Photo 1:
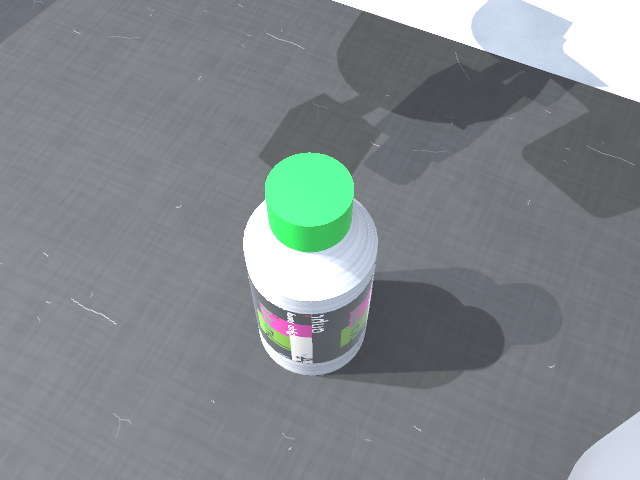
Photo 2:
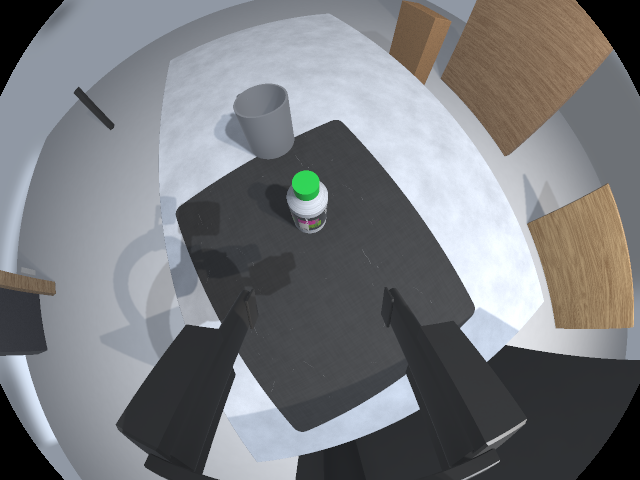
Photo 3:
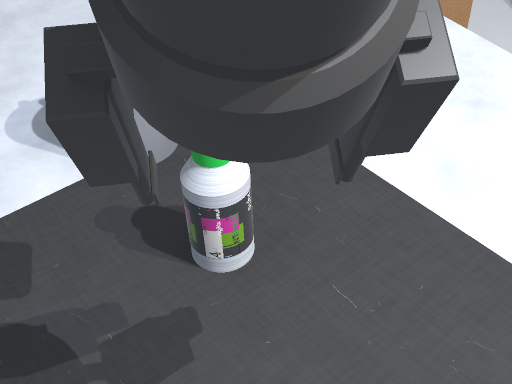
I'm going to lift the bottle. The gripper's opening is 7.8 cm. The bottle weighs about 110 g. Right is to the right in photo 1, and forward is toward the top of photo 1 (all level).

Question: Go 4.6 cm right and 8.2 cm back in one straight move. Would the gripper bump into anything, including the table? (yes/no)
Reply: no
